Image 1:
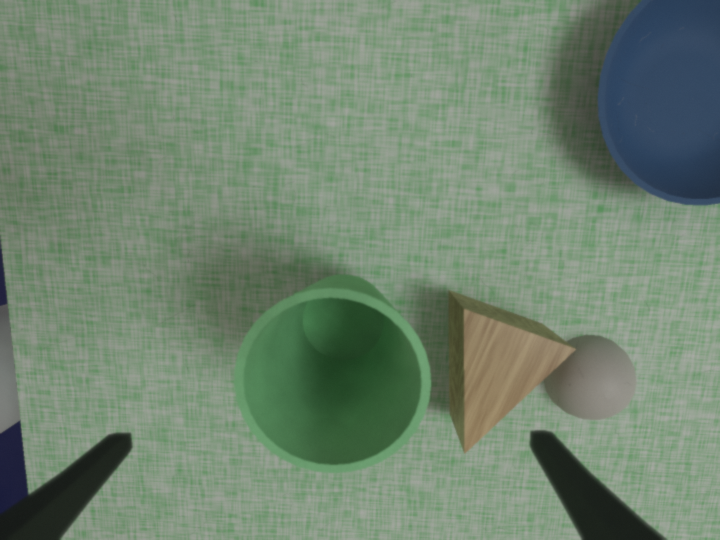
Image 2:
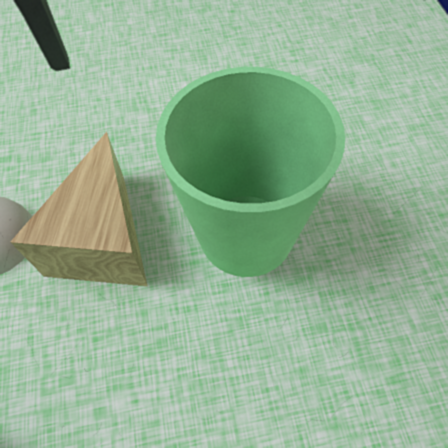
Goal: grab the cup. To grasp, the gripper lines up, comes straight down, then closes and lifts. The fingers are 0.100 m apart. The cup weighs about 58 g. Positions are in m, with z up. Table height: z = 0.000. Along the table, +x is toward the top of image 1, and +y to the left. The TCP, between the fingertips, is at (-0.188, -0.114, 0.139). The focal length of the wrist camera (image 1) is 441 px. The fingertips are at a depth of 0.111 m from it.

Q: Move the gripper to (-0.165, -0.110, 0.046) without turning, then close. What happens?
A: It slips out as the fingers close.

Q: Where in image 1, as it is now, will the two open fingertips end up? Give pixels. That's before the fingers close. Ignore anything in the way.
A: (225, 277) and (448, 275)

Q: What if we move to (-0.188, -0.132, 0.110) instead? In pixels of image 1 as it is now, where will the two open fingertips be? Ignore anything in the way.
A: (236, 389) and (554, 387)

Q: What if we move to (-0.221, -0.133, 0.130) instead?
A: (225, 526) and (576, 526)
